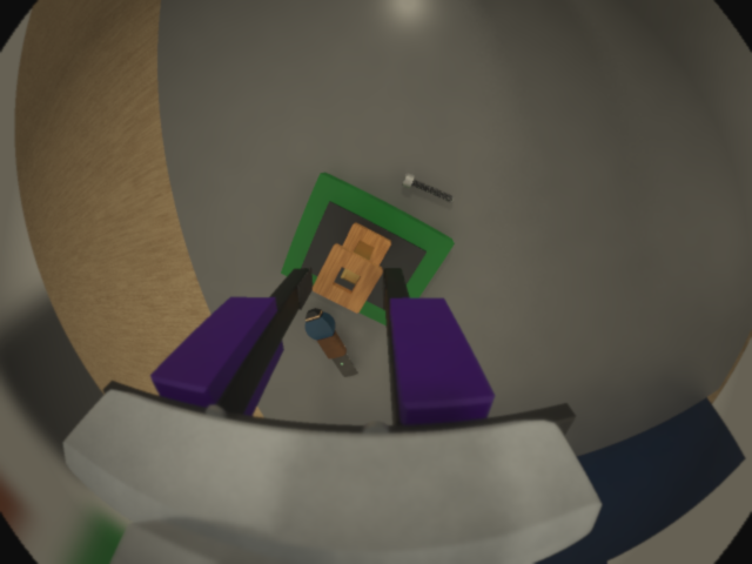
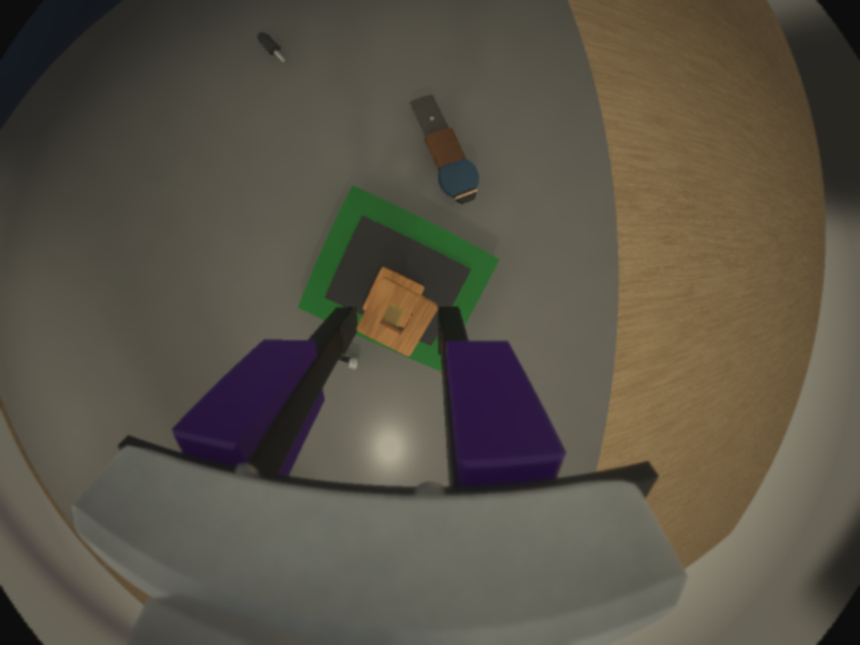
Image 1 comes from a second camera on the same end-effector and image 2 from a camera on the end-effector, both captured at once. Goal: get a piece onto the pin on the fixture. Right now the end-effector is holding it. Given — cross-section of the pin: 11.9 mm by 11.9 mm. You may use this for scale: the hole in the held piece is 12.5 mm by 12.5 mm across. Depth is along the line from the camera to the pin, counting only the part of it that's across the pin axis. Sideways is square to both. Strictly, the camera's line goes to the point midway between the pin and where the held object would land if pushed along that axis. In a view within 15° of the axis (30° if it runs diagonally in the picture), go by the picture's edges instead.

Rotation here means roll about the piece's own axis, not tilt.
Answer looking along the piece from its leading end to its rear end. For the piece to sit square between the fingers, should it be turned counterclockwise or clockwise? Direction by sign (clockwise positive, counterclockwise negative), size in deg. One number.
29

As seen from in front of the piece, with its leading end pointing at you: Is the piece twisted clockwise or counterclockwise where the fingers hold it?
Counterclockwise
